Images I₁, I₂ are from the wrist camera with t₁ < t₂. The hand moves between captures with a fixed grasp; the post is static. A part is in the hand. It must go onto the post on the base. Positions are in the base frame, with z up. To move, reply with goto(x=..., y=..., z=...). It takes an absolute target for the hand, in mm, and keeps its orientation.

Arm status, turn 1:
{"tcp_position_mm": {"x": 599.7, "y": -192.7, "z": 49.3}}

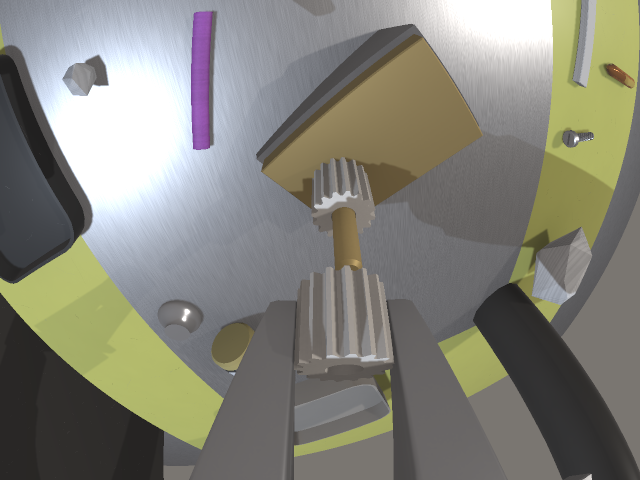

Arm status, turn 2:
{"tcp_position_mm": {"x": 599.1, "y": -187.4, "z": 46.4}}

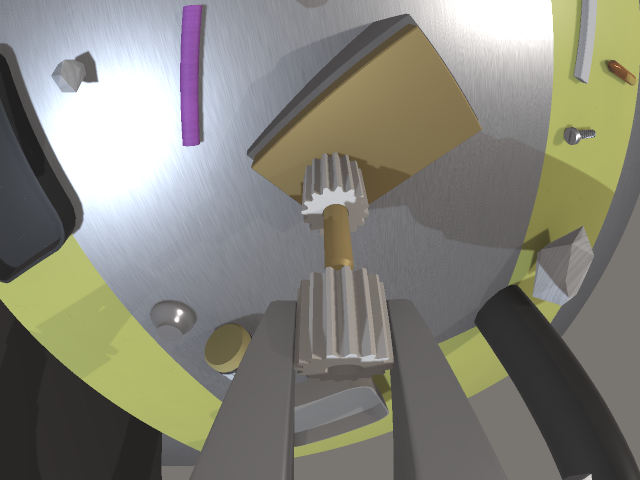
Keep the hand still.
goto(x=599.1, y=-187.4, z=46.4)
